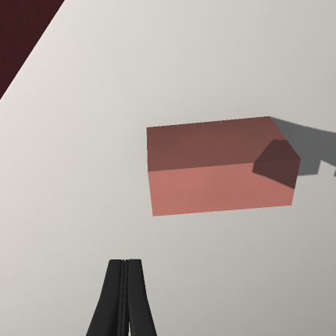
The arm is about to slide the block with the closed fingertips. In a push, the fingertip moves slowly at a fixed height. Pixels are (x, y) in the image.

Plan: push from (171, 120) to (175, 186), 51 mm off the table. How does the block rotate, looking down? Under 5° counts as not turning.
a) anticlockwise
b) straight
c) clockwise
a
